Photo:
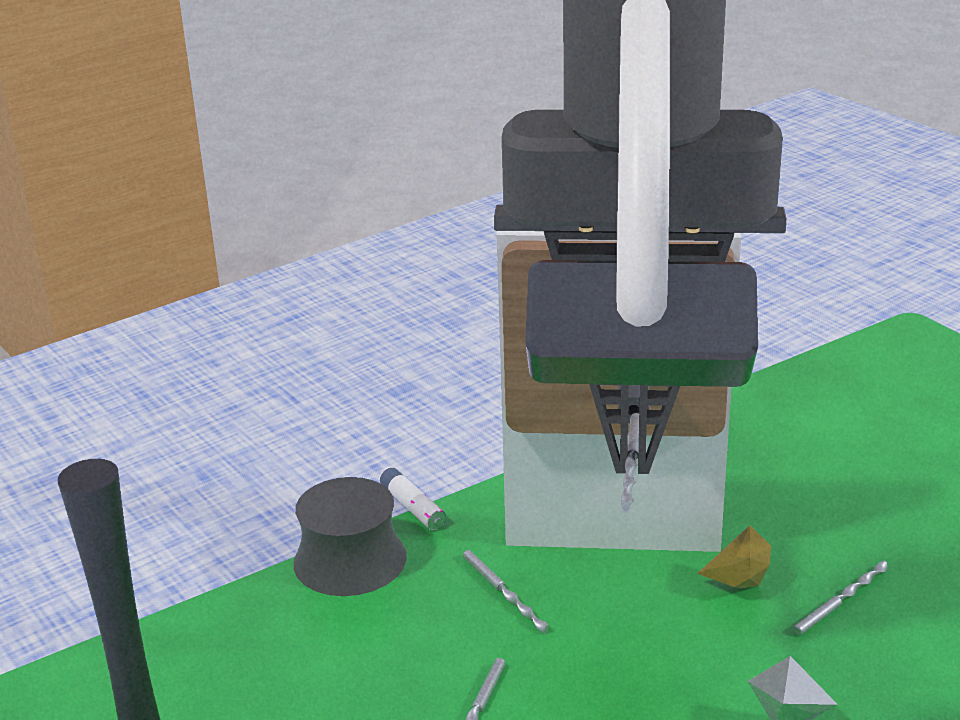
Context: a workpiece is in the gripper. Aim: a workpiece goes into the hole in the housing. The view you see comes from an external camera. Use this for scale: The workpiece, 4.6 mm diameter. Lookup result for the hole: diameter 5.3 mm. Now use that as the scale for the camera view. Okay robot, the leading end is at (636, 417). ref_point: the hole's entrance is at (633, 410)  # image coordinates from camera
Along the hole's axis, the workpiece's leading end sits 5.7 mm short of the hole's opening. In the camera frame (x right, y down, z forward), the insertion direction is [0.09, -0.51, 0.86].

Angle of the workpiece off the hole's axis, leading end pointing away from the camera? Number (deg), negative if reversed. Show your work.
Leading end at (636, 417)
50 mm back along its center line: (628, 488)
If it were straight, that would be at (637, 494)
The difference has a component of 6.0 px towards the camera
At about 2.32 px/mm, that's 6.0 / 2.32 = 2.6 mm
Its back end leans asin(2.6 / 50) = 3° that way, so its leading end points away from the camera
Final answer: +3
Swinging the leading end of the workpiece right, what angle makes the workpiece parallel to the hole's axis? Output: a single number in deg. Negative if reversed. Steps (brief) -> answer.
Leading end at (636, 417)
50 mm back along its center line: (628, 488)
If it were straight, that would be at (637, 494)
The difference has a component of 8.3 px left
At about 2.87 px/mm, that's 8.3 / 2.87 = 2.9 mm
Its back end leans asin(2.9 / 50) = 3° that way, so its leading end points right
Final answer: -3
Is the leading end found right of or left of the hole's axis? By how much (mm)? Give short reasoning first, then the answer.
Leading end at (636, 417), hole at (633, 410)
Gap along the axis ≈ 5.7 mm
Pushed straight in, it lands at (636, 409)
Its miss has a component of 2.8 px right
Scale that way ≈ 2.62 px/mm
Offset = 2.8 / 2.62 = 1.1 mm
Final answer: right, 1.1 mm
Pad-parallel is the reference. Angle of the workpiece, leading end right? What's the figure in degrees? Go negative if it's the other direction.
+3
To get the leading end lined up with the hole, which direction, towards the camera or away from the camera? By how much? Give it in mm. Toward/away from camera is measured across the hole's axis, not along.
away, 0.4 mm
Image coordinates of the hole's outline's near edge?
(633, 404)
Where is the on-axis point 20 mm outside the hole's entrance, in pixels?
(633, 439)
